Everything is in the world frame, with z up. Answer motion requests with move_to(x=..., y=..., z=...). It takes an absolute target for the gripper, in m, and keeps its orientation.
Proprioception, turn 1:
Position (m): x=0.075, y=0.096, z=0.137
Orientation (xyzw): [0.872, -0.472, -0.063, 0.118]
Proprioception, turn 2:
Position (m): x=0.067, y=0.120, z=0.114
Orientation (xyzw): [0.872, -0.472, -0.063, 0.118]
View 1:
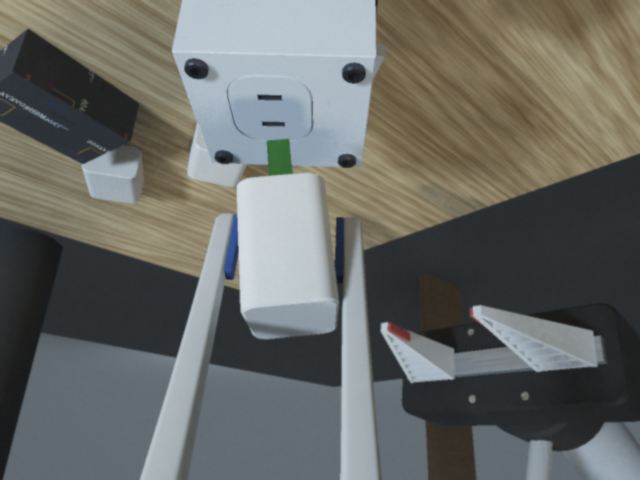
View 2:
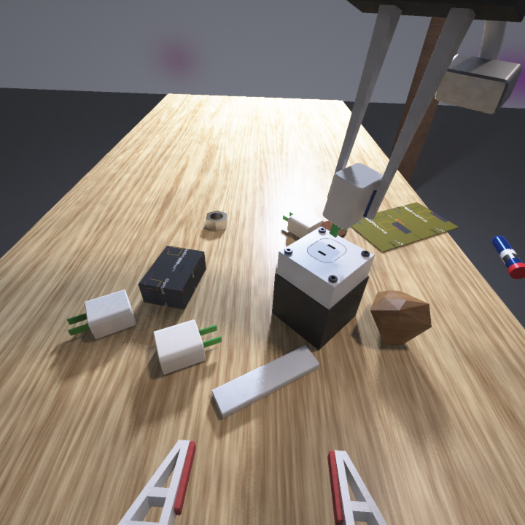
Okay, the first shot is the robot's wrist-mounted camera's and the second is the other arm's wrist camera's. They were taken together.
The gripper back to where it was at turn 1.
move_to(x=0.075, y=0.096, z=0.137)
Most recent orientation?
[0.872, -0.472, -0.063, 0.118]
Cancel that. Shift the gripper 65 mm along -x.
move_to(x=0.002, y=0.120, z=0.114)
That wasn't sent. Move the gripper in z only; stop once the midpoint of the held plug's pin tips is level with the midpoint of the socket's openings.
move_to(x=0.067, y=0.120, z=0.096)
